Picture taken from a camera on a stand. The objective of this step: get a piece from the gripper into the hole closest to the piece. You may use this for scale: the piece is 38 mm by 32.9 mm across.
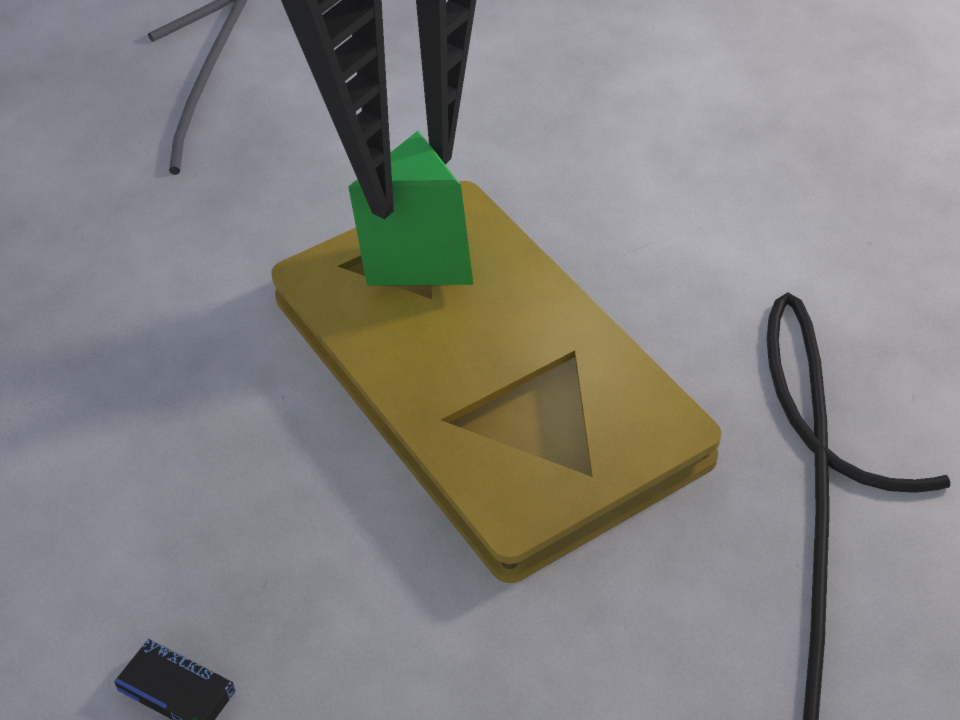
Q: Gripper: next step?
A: Swing the piece's rear end 3.6 deg right and 6.5 deg closer to the camera, pivoting on its lower end. Roll it 20.6 deg clockwise, as seen from its rear end. Shift the piece 9.0 mm left and 6.8 mm farther from the camera. Then push it straight in.
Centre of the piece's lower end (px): [424, 267]
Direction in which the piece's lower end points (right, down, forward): [0.09, 0.74, 0.67]
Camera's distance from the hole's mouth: 53.4 cm
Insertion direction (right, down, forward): [0.02, 0.67, 0.74]
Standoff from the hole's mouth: 3.1 mm
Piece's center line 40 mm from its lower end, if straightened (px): [418, 182]
